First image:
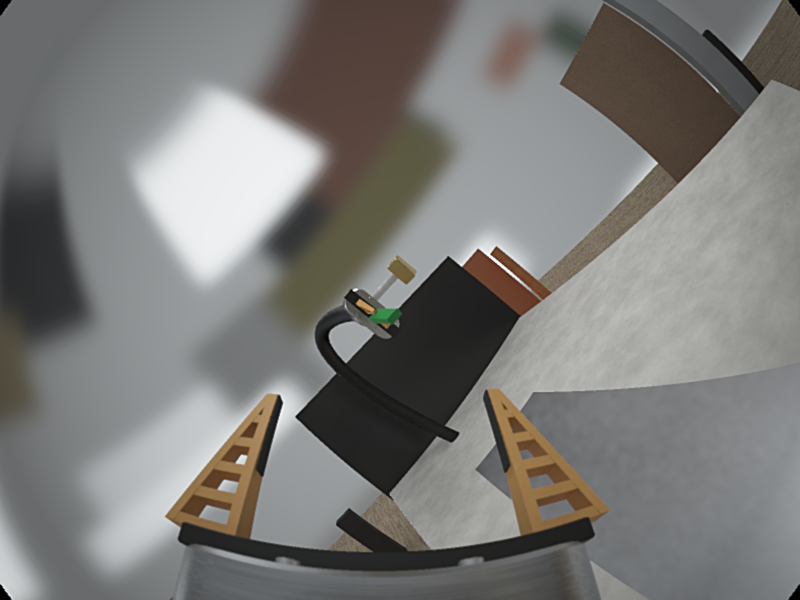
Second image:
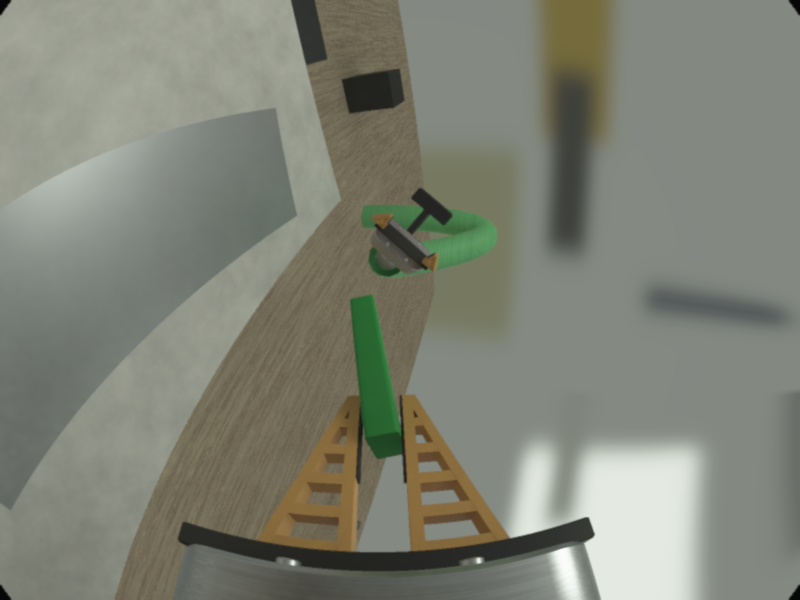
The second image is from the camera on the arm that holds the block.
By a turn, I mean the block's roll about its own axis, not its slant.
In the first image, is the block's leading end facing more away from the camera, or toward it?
toward

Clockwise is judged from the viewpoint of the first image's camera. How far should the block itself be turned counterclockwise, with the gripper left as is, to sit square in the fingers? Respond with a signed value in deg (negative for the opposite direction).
6.9

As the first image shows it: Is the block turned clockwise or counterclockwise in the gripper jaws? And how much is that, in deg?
6.9° clockwise

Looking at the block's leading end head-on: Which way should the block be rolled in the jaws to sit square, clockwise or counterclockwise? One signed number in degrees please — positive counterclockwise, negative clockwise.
6.9
